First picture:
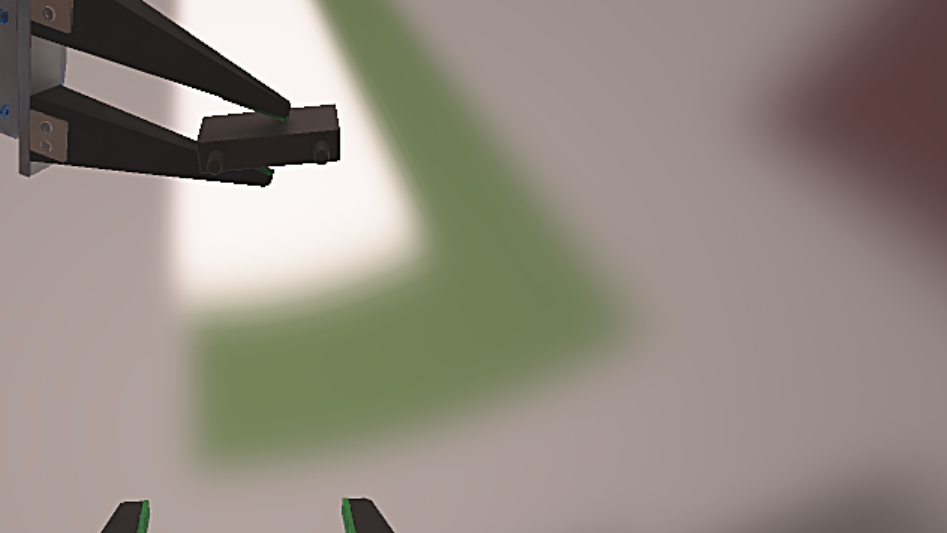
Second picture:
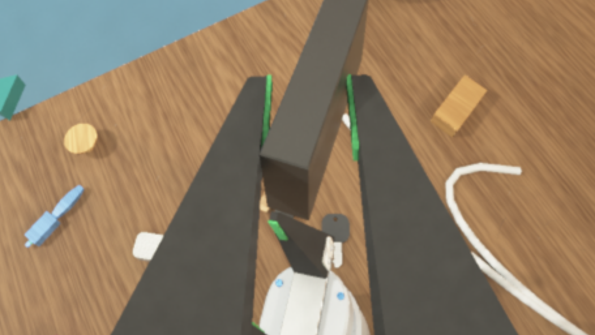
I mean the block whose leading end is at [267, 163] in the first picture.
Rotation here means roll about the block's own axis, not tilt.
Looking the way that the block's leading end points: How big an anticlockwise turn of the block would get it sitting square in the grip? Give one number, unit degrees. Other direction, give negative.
19
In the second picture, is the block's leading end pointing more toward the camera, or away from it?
Away
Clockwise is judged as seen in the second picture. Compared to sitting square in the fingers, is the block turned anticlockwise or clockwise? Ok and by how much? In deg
Clockwise, 19 deg
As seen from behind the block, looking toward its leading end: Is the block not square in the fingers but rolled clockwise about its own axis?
Yes
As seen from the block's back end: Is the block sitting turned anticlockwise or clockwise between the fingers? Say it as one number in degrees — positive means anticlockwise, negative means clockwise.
-19
